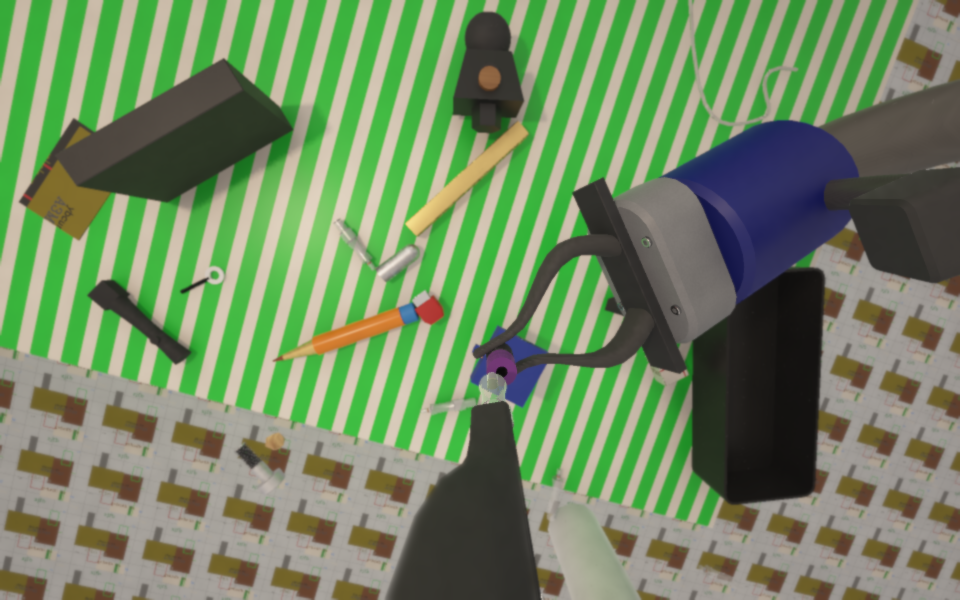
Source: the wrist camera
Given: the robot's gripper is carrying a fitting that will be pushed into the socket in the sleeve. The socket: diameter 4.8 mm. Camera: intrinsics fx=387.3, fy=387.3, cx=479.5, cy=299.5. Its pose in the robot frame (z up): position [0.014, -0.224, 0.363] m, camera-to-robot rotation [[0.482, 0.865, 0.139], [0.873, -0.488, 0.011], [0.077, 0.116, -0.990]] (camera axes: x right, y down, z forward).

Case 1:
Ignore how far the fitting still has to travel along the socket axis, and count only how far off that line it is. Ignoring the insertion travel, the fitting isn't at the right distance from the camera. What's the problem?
It's too far from the camera.
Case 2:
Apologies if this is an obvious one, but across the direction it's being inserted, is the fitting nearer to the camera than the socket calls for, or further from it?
further
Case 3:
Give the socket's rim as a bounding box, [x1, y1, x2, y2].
[495, 366, 507, 377]
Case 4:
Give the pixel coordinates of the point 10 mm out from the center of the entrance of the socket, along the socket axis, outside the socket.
(503, 381)
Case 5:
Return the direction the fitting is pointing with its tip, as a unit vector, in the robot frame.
[-0.01, 0.10, -0.99]
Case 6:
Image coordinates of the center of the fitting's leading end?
(492, 376)
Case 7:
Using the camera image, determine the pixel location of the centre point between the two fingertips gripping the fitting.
(494, 431)
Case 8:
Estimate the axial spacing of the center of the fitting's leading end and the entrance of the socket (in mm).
1 mm
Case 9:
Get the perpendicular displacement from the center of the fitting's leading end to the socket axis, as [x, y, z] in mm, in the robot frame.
[0.6, 4.2, 0.4]
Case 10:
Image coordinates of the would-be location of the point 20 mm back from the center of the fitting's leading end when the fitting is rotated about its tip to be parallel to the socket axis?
(493, 397)
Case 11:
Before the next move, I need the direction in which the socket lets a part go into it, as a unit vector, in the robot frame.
[-0.01, 0.10, -0.99]
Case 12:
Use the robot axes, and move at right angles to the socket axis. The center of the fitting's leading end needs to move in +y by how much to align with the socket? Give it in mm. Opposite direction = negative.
+4
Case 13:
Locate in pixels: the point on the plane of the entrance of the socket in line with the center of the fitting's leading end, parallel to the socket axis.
(492, 375)
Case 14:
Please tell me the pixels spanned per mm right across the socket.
2.5
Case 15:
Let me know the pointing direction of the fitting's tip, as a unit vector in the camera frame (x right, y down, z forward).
[0.01, -0.18, 0.98]
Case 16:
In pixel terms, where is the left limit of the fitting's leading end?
(486, 377)
